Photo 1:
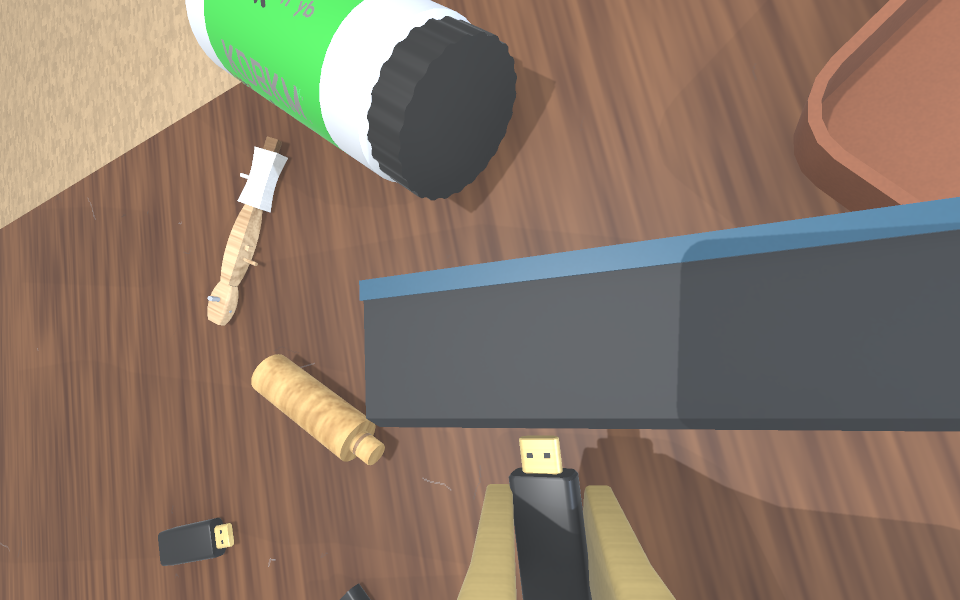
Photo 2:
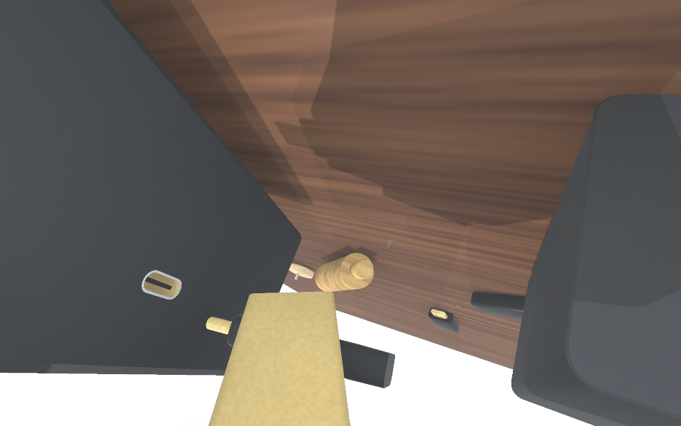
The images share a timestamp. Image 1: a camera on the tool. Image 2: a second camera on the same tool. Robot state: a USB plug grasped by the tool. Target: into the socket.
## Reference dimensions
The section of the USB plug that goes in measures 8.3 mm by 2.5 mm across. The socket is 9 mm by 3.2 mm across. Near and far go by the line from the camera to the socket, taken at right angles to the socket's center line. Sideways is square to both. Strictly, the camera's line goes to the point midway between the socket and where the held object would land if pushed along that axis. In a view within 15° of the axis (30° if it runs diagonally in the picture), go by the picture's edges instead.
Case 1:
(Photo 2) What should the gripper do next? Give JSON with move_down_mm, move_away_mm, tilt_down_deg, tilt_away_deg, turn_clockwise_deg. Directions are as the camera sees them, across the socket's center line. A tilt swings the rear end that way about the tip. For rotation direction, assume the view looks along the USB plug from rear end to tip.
{"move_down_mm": -2.8, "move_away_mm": -17.1, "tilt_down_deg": 6, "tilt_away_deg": 2, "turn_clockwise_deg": 2}
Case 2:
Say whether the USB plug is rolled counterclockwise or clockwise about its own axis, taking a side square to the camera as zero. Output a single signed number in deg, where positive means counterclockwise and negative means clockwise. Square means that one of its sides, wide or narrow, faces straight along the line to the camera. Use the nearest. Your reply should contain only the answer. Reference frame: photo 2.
+2
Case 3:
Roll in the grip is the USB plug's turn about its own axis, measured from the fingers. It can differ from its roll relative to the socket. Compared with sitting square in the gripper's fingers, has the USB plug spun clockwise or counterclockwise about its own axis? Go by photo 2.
Counterclockwise
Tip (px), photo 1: (538, 437)
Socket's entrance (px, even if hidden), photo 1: (626, 418)
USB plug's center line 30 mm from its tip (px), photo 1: (556, 588)
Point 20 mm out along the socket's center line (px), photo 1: (635, 527)
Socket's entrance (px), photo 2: (162, 285)
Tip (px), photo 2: (216, 324)
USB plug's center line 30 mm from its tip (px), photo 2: (350, 359)
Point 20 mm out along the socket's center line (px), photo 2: (258, 323)
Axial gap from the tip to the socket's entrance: 3.1 mm
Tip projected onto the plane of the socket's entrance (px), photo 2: (205, 319)
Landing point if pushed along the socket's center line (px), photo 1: (537, 421)
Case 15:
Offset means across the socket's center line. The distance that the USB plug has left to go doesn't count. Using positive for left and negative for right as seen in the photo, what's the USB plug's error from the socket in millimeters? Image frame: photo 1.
+17.3 mm
